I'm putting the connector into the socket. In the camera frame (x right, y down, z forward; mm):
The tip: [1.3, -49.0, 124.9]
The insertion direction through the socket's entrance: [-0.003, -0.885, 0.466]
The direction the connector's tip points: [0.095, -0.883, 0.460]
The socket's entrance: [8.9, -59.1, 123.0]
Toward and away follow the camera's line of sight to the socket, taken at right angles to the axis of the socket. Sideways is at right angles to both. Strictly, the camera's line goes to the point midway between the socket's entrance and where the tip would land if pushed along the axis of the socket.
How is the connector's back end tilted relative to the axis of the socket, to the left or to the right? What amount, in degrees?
left, 6°

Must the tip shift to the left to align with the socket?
no

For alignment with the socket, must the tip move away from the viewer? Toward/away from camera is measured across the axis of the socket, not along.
no
